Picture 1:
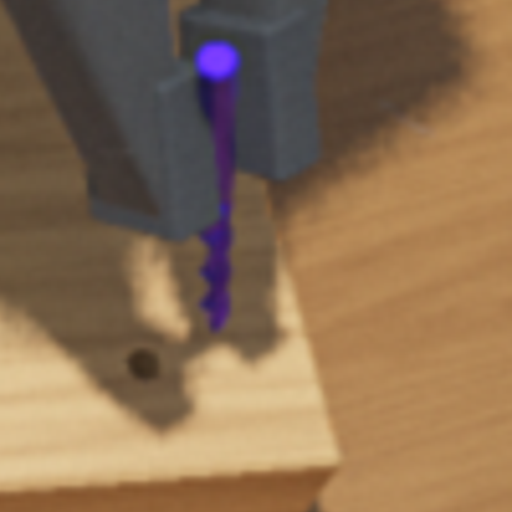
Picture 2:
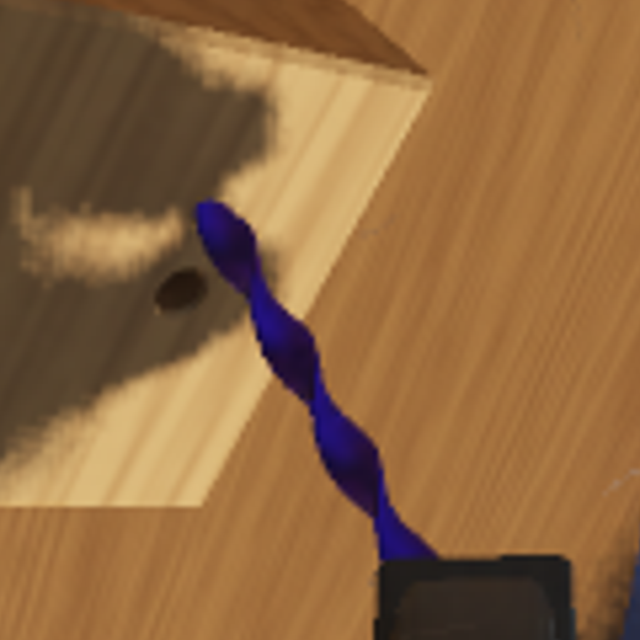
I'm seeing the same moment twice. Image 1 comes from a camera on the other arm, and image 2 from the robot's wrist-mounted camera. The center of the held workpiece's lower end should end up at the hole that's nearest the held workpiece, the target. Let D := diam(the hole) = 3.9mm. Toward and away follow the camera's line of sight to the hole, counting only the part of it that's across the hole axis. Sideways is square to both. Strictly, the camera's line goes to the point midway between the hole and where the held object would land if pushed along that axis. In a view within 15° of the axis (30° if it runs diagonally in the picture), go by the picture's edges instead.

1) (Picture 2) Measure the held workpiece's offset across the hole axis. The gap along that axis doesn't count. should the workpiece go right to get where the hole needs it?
no
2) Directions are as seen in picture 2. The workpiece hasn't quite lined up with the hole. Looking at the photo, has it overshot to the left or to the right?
It has overshot to the right.
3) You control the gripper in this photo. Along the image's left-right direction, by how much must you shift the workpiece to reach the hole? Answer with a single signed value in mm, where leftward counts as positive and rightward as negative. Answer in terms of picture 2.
+5.6 mm
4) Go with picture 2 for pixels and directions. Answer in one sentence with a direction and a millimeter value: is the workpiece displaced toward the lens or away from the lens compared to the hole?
It is displaced 7.4 mm toward the lens.
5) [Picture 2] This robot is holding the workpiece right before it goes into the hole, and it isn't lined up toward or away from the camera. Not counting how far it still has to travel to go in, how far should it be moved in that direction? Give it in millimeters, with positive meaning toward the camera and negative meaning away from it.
-7.4 mm
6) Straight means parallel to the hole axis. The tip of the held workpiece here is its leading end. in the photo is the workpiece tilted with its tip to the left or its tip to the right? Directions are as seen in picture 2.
right
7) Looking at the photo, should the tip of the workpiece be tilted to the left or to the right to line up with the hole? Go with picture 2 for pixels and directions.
To the left.
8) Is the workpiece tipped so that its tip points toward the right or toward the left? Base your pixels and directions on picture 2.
Its tip points toward the right.
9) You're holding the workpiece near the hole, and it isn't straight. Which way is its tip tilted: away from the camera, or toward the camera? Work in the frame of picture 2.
toward
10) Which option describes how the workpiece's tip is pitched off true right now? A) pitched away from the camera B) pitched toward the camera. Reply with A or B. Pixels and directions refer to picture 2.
B
